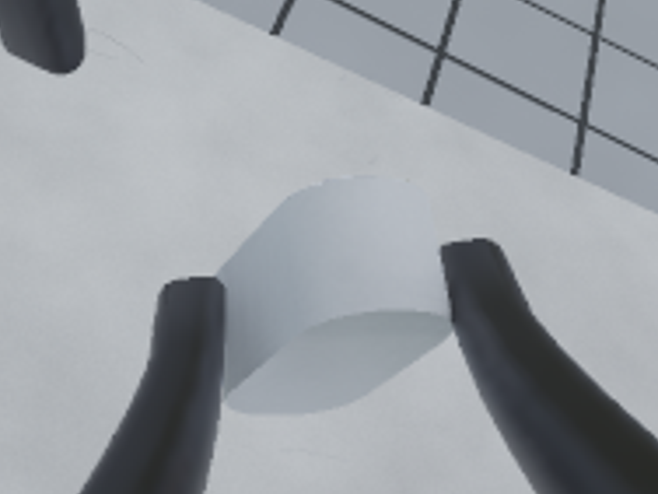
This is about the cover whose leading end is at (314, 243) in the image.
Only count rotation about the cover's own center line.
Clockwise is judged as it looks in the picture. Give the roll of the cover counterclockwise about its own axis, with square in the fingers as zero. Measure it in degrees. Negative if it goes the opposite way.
-29
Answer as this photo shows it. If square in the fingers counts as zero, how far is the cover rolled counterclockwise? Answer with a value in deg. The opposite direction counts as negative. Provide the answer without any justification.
-29
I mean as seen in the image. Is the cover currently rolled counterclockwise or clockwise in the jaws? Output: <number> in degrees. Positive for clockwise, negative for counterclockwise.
29
